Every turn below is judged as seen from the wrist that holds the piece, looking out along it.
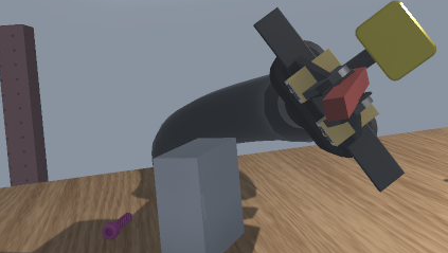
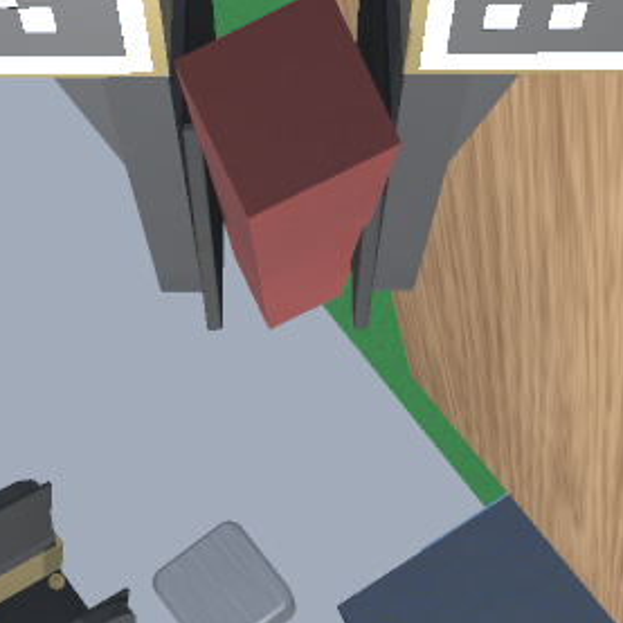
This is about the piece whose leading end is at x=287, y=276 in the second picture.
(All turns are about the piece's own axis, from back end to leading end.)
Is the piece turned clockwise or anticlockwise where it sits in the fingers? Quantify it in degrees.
anticlockwise, 25 degrees
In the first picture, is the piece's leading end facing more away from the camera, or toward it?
toward
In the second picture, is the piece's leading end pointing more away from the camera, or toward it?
away
